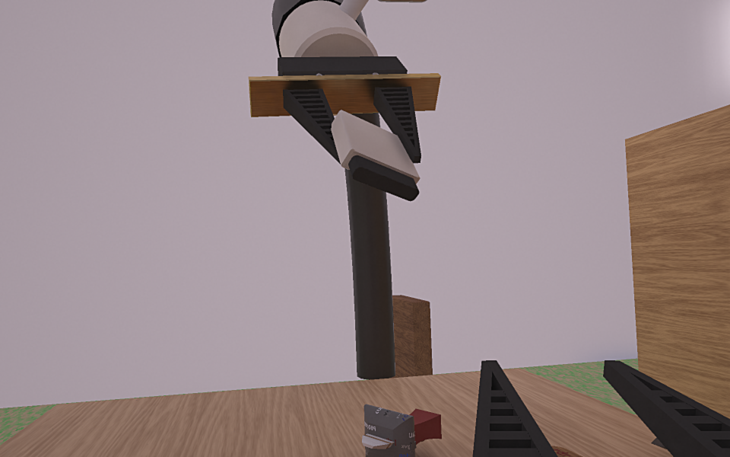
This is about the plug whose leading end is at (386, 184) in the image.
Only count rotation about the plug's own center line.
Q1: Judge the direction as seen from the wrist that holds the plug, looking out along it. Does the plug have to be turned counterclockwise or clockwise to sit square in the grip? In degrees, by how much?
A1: clockwise, 26°

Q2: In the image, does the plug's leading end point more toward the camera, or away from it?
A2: toward

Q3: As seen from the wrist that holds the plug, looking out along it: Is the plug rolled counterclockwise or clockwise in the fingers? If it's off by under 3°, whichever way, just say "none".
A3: counterclockwise

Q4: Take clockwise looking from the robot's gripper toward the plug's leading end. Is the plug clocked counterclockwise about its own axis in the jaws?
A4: yes
